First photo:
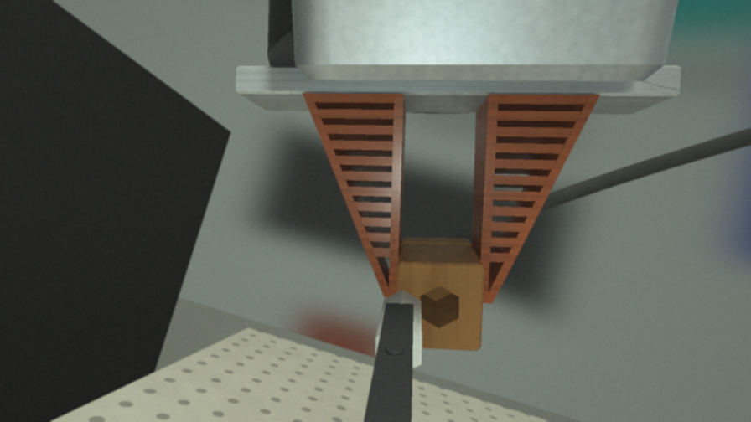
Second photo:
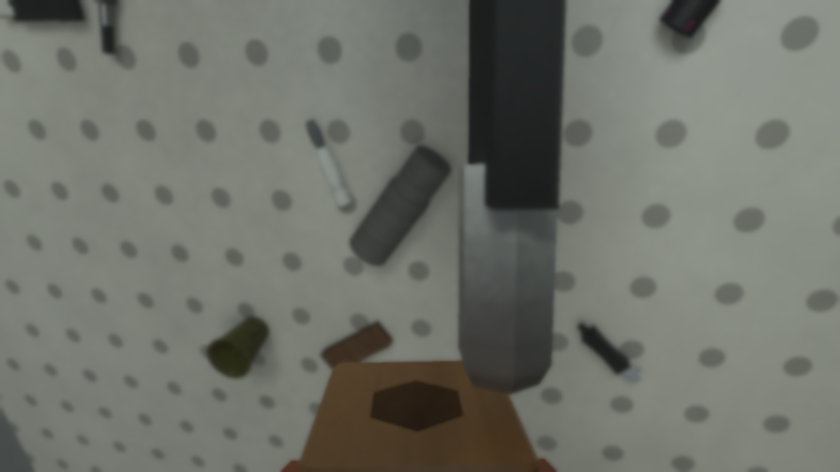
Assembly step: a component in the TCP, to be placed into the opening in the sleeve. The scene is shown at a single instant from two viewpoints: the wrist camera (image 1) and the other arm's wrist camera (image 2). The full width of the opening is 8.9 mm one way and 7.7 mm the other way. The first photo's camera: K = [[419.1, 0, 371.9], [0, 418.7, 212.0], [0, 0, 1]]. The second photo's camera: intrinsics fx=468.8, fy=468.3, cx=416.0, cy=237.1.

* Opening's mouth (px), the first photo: (439, 307)
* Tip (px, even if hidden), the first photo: (402, 306)
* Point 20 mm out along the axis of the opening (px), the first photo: (446, 358)
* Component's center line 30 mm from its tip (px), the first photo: (394, 398)
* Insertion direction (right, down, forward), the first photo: [0.10, -0.17, 0.98]
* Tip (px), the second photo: (502, 376)
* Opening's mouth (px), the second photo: (416, 402)
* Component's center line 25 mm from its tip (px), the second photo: (508, 68)
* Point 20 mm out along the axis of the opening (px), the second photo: (413, 171)
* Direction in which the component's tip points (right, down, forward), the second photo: [0.01, 0.99, 0.15]
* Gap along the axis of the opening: 2.7 mm
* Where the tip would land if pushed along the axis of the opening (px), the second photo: (501, 407)
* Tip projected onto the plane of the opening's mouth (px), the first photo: (403, 301)
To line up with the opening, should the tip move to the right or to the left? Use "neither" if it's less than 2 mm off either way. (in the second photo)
Left
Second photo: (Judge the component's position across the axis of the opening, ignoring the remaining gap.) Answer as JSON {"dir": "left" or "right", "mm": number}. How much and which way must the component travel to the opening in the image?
{"dir": "left", "mm": 7.3}
